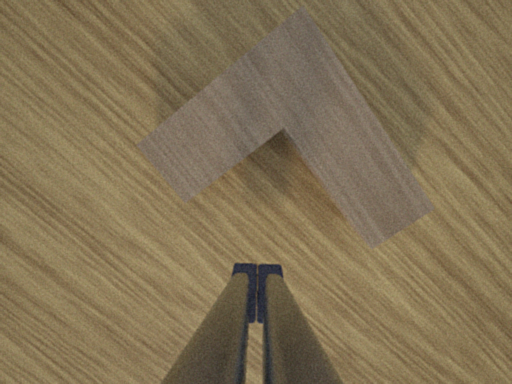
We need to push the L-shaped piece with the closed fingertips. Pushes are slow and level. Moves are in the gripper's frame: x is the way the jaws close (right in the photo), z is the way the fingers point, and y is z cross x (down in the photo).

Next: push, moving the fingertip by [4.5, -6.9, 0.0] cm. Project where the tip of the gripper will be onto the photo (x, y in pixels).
[379, 115]

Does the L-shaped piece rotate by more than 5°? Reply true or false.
true
